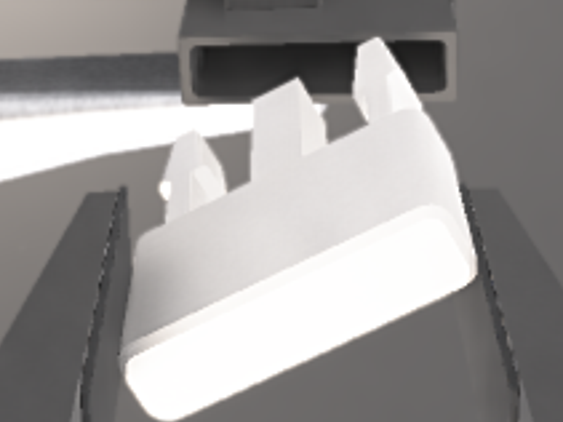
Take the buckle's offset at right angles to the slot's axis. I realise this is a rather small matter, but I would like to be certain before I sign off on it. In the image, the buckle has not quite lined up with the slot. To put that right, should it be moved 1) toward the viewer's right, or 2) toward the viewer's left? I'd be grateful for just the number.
1
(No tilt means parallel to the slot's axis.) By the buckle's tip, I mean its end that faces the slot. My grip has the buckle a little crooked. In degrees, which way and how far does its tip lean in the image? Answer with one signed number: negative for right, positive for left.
3°
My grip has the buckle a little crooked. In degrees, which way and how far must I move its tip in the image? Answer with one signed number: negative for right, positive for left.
-3°
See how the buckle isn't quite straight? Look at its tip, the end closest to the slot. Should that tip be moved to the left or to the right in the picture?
Right
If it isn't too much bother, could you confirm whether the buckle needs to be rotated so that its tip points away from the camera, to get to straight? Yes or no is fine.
No
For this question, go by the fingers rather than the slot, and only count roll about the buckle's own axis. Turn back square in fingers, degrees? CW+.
+28°
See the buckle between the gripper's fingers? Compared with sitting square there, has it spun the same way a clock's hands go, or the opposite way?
It has spun the opposite way to a clock's hands, by 28°.
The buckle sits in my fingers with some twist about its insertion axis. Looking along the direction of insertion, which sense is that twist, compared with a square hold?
Counterclockwise
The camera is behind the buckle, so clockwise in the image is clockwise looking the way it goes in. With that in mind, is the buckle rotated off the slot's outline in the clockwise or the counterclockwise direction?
It's rotated off in the counterclockwise direction.
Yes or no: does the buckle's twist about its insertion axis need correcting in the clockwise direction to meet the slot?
Yes
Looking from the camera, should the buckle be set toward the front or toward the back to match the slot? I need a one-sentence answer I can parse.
It should be set toward the front.
